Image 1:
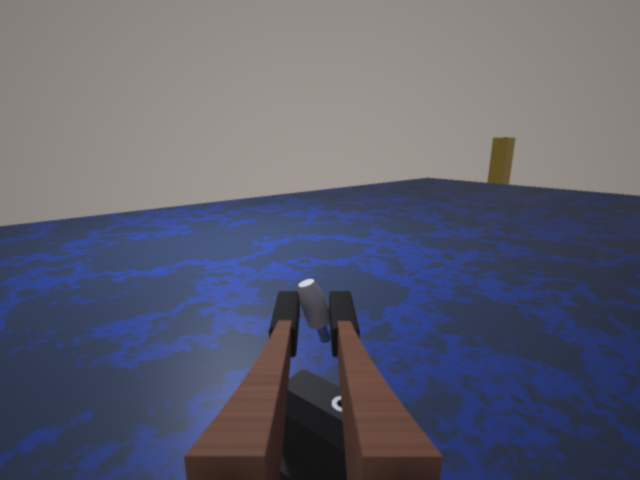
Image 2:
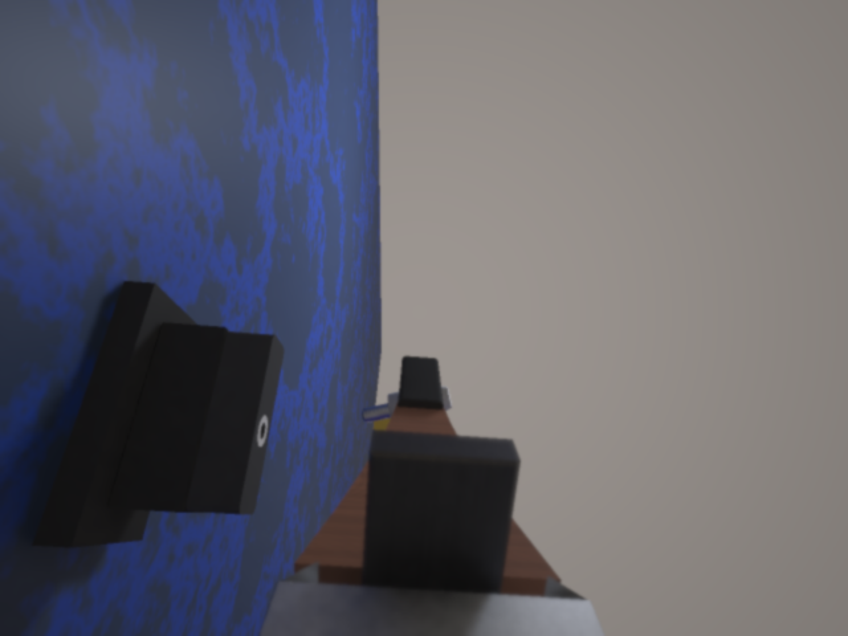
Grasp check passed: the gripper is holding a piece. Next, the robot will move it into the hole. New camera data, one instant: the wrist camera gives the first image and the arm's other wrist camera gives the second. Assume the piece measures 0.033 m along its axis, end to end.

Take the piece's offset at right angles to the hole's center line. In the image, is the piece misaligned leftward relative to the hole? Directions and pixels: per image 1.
Yes
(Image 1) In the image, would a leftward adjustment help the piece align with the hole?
No
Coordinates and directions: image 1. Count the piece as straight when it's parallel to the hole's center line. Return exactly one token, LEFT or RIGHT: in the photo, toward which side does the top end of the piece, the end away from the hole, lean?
LEFT
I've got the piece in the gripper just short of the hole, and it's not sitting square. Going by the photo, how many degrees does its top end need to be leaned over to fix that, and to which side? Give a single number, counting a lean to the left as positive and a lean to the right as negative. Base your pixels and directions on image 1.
-18°
